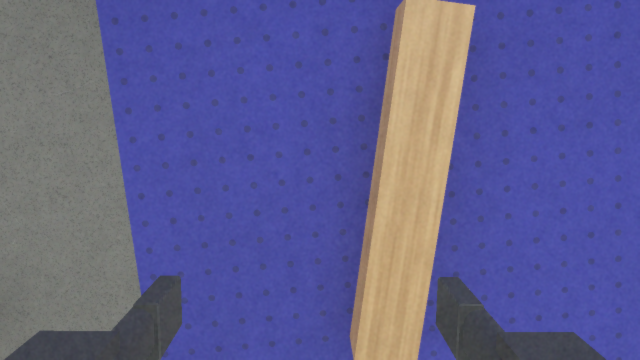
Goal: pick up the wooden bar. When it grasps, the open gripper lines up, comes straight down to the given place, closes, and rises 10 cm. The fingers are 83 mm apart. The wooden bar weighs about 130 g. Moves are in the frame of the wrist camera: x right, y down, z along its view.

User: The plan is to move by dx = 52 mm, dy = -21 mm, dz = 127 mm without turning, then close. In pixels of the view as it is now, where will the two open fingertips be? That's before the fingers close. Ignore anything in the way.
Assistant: (331, 210) and (470, 211)

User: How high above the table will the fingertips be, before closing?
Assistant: 6 mm

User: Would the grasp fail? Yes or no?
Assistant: No
